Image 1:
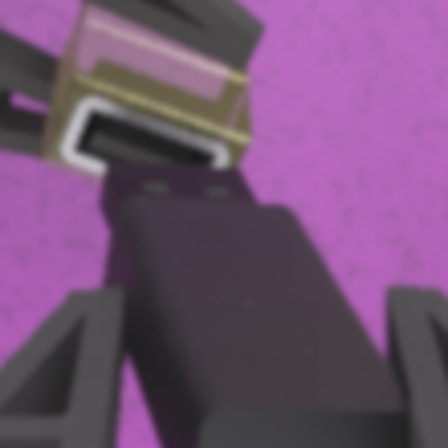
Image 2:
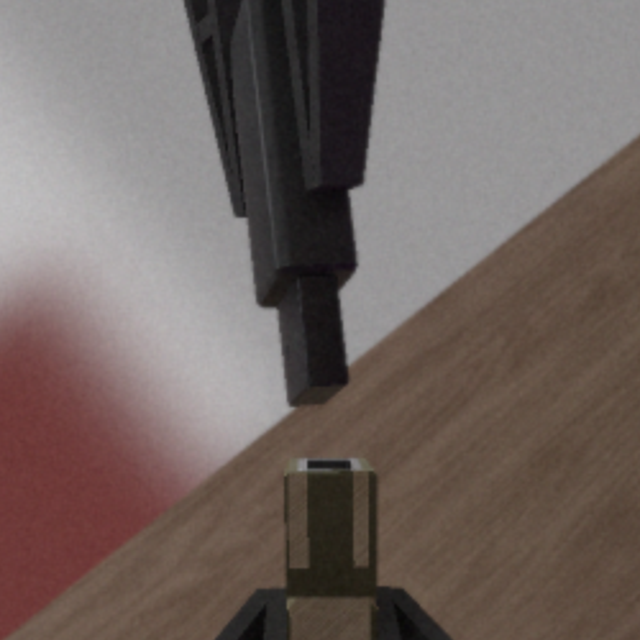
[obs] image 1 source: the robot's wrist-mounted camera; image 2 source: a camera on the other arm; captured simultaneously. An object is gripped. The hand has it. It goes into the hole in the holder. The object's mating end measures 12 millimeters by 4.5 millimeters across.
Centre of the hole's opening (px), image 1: (145, 152)
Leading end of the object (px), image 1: (169, 186)
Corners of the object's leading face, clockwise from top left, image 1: (104, 158), (240, 166), (232, 213), (97, 206)
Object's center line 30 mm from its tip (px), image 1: (253, 362)
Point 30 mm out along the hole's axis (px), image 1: (130, 323)
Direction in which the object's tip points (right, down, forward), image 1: [-0.20, -0.39, 0.90]
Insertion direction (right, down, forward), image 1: [0.02, -0.42, 0.91]
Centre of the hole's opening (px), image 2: (329, 464)
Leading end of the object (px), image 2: (317, 396)
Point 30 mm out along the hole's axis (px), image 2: (325, 181)
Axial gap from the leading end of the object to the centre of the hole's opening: 7.4 mm
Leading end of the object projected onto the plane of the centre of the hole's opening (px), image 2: (318, 462)
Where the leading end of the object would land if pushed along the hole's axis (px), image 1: (171, 150)
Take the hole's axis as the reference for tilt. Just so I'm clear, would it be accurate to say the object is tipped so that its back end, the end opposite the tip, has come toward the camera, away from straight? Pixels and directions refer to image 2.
No
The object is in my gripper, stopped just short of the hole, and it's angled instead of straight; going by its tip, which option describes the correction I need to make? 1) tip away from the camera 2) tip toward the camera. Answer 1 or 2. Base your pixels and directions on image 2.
1
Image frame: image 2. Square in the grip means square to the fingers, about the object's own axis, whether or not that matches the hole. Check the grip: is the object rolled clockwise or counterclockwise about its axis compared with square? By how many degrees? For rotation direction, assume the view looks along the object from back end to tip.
Clockwise, 10°
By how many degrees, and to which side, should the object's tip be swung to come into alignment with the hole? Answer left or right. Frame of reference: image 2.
6 degrees, left
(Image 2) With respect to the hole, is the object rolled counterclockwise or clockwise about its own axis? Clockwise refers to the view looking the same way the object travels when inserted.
Counterclockwise
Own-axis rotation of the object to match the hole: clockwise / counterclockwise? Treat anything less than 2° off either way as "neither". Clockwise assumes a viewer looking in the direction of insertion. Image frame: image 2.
Clockwise
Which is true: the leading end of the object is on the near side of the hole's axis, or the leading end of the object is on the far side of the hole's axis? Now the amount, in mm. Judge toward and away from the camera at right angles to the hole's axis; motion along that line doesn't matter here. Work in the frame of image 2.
Far side, 2.1 mm
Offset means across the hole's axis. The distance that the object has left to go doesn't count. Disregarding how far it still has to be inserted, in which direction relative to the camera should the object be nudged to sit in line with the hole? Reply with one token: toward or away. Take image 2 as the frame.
toward
